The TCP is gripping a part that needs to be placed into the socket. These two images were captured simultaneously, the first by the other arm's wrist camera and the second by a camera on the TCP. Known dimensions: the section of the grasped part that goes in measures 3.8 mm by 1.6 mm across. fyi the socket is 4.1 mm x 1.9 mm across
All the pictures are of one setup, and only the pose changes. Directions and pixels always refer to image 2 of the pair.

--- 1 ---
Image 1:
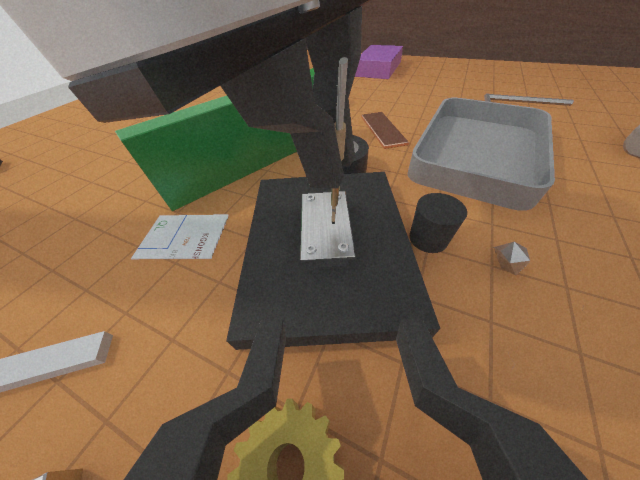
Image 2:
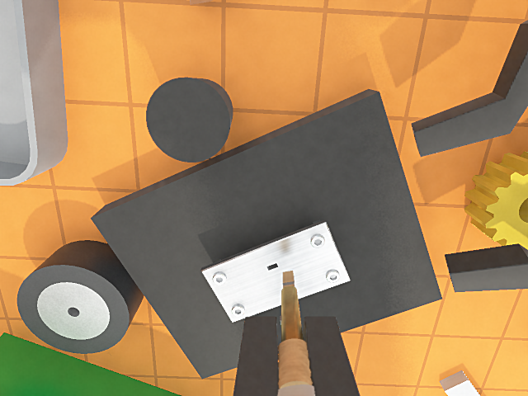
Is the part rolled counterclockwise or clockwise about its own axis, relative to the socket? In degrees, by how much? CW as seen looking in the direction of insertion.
clockwise, 12 degrees
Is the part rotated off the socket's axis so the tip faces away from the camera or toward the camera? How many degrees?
away, 3 degrees
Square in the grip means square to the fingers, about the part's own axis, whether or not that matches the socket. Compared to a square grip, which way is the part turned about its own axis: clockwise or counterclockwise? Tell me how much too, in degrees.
counterclockwise, 12 degrees
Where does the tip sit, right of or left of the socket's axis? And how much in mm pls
right, 6 mm
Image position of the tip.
(288, 273)

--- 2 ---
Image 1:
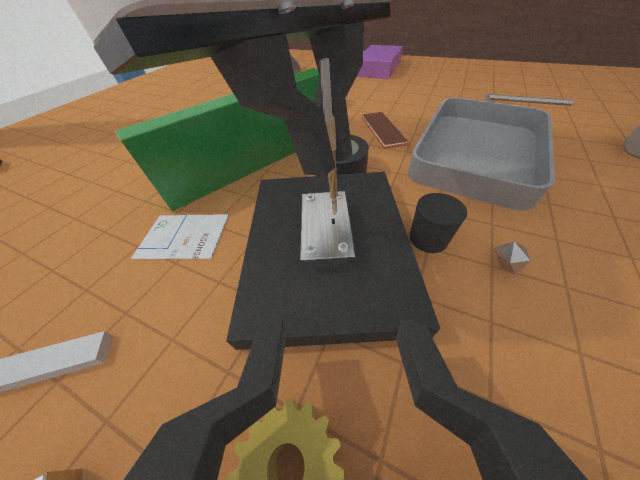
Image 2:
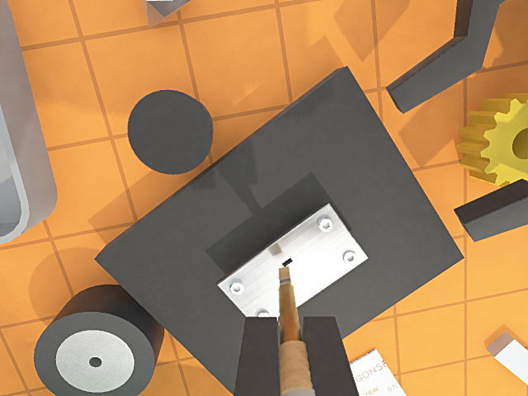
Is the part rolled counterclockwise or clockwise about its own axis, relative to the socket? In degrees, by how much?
clockwise, 19 degrees
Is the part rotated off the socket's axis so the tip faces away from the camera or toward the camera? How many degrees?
toward, 4 degrees
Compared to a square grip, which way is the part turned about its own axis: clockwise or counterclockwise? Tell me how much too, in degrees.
counterclockwise, 17 degrees
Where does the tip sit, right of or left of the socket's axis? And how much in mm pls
left, 2 mm
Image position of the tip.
(284, 268)

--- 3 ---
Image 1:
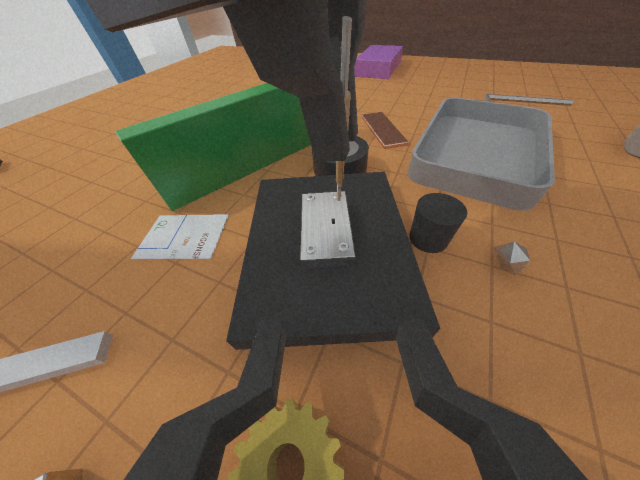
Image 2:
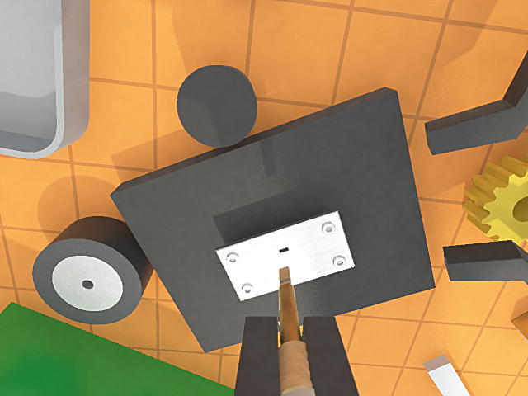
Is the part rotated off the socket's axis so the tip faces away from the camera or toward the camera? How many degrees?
away, 2 degrees
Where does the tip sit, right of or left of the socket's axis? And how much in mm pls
left, 1 mm
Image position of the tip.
(284, 268)
